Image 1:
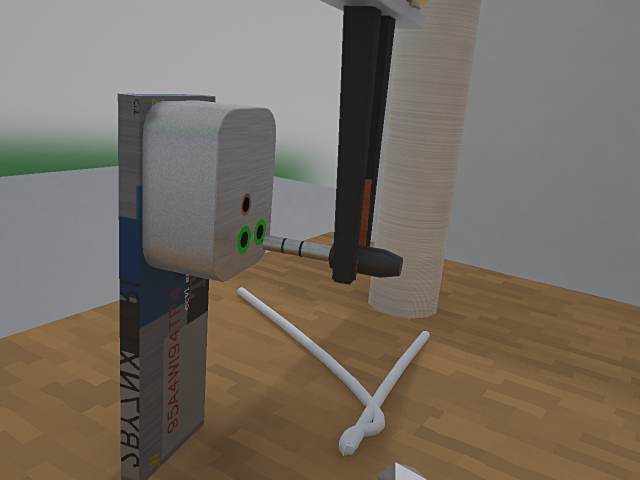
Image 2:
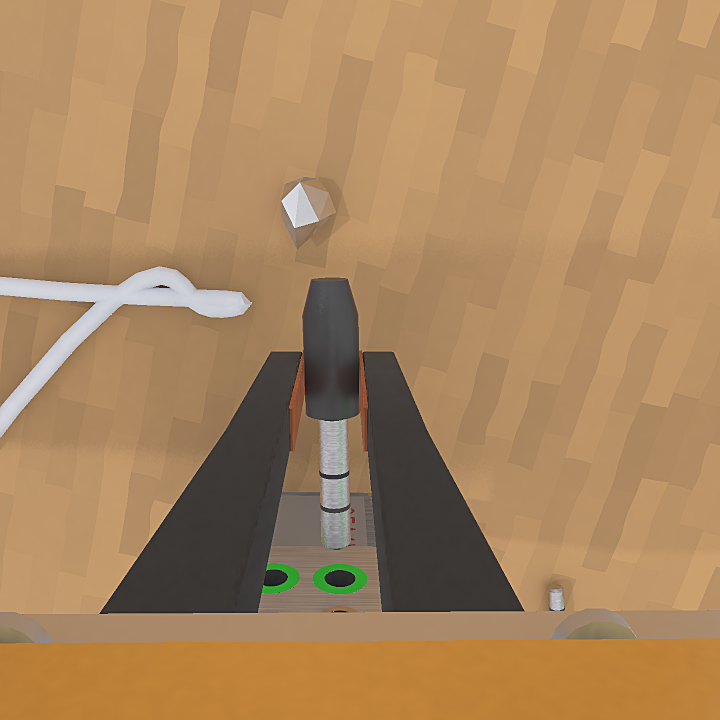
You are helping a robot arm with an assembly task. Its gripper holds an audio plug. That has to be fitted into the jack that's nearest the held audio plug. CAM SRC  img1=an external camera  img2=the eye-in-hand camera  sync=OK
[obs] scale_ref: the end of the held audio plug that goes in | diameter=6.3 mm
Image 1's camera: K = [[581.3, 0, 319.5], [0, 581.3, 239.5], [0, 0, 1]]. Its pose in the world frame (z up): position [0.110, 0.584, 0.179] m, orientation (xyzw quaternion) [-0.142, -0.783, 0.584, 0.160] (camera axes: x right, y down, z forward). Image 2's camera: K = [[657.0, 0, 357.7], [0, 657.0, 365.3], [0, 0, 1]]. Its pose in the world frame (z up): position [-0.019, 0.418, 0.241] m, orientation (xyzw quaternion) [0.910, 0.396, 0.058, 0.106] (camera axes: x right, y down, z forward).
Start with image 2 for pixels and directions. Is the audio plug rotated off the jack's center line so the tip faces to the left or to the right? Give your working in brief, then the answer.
Tip at (336, 545)
50 mm back along its center line: (330, 315)
If it were straight, that would be at (340, 315)
The difference has a component of 9.8 px to the left
At about 5.06 px/mm, that's 9.8 / 5.06 = 1.9 mm
Its tail end leans asin(1.9 / 50) = 2° that way, so its tip points to the right
So: Right
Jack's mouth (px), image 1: (244, 239)
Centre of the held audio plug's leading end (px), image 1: (263, 241)
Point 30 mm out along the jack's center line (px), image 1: (312, 252)
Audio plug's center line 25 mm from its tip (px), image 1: (321, 252)
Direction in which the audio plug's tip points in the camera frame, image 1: [-0.95, -0.17, 0.27]
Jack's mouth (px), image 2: (339, 578)
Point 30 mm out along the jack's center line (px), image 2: (342, 449)
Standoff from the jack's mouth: 8.2 mm
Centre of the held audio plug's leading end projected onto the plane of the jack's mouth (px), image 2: (335, 579)
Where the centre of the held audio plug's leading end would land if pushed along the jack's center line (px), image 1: (245, 238)
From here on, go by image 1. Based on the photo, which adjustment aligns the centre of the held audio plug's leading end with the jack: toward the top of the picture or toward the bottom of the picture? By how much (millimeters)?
0.5 mm down
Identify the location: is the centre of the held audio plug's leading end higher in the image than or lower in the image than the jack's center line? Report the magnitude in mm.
0.5 mm higher
